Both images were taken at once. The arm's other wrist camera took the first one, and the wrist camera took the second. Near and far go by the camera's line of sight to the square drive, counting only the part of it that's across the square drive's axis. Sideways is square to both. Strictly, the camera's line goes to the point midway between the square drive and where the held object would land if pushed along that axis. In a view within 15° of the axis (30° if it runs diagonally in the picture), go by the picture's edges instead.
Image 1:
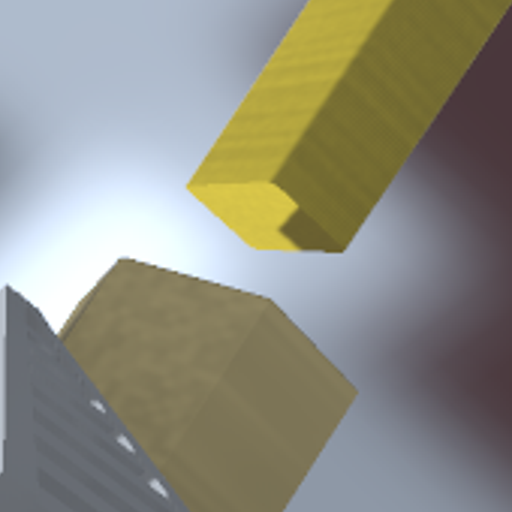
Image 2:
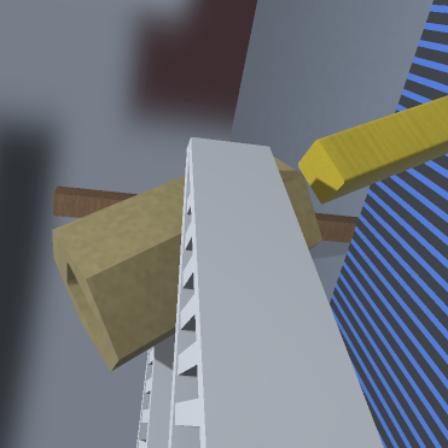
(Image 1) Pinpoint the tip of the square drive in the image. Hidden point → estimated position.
(262, 218)
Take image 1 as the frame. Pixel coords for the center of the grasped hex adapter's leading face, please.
(209, 340)
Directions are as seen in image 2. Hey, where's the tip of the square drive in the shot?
(319, 172)
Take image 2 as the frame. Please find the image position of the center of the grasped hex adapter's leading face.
(276, 205)
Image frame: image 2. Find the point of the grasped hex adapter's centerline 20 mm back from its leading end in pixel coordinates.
(179, 254)
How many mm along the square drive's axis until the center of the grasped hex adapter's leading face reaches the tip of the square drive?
11 mm
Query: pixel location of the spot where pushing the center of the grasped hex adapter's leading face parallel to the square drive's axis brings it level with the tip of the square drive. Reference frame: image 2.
(327, 185)
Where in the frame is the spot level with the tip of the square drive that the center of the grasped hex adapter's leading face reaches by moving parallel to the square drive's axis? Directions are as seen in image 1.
(291, 218)
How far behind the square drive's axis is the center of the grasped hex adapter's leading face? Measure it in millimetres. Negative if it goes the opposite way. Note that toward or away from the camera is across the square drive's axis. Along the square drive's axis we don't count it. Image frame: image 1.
-2
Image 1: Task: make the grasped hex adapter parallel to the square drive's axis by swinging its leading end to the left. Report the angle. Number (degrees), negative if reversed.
-1
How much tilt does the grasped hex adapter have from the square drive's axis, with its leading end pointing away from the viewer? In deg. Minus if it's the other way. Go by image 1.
7
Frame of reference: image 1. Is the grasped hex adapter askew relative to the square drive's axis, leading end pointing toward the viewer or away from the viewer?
Away
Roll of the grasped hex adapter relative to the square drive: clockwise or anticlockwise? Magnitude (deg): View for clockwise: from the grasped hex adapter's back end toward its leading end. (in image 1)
0°
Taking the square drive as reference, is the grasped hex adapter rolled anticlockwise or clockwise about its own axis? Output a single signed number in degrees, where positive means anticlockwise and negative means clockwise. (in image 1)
0
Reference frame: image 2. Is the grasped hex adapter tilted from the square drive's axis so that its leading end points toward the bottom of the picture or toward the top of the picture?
Up
